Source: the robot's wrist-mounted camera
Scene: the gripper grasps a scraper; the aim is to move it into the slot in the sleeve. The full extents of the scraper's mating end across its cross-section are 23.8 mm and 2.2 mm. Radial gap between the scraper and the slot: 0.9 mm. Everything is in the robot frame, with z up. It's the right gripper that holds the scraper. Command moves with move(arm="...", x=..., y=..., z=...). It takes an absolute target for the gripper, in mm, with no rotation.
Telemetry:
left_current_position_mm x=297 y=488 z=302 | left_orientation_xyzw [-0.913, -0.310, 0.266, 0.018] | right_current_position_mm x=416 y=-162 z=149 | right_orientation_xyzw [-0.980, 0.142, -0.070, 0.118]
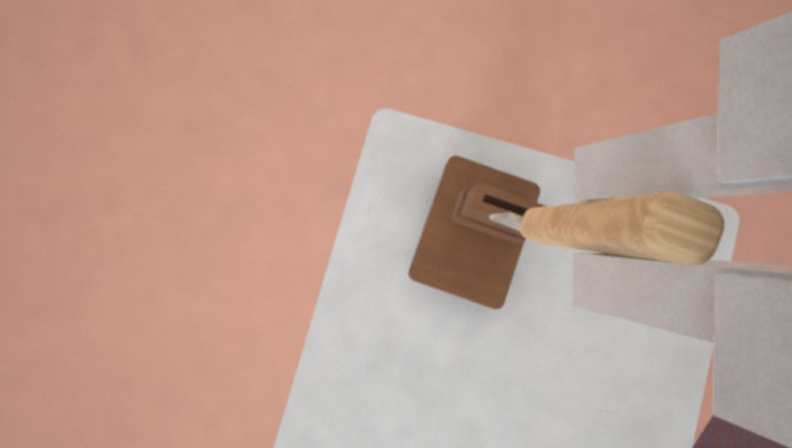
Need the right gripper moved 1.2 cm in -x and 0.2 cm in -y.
move(arm="right", x=404, y=-164, z=149)
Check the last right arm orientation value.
[-0.980, 0.142, -0.070, 0.118]
